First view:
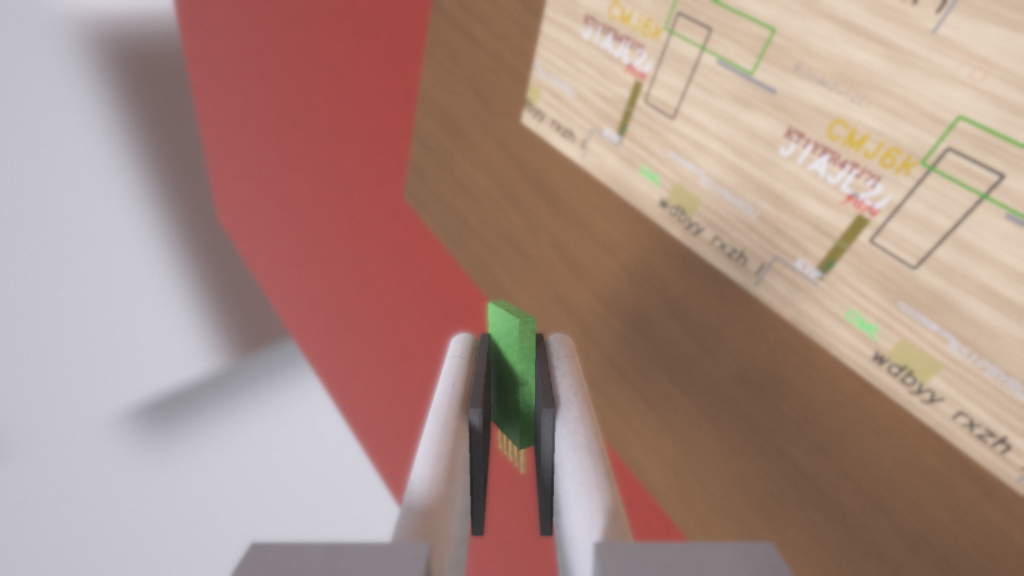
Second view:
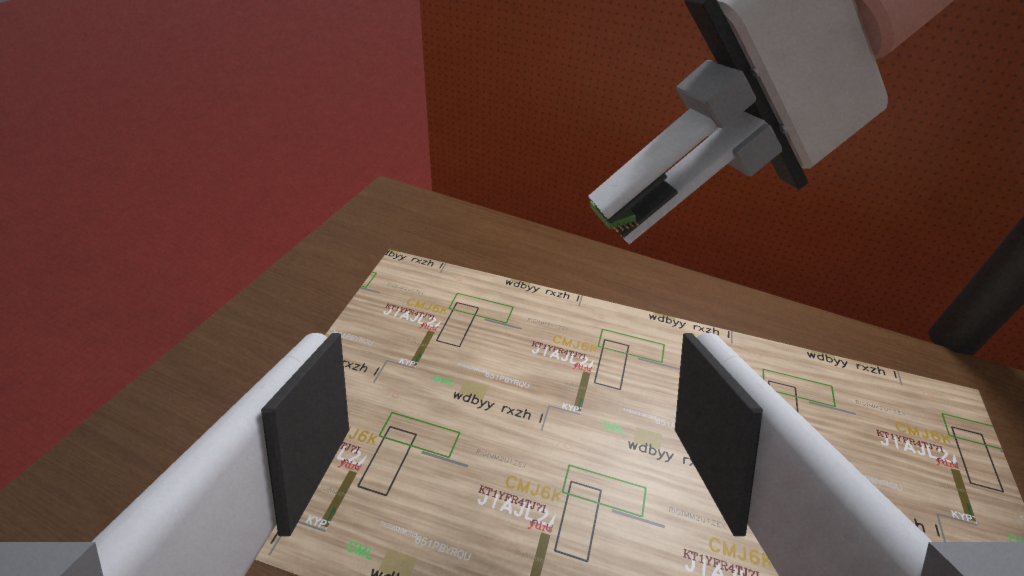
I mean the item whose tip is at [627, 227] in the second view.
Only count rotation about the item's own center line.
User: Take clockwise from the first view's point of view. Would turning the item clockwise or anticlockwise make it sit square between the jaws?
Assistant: Clockwise
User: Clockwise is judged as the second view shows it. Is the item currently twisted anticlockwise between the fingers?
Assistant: No
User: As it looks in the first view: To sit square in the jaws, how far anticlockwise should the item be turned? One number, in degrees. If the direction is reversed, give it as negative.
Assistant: -27
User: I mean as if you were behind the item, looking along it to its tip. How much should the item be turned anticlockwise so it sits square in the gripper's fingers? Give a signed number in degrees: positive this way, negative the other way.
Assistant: -27
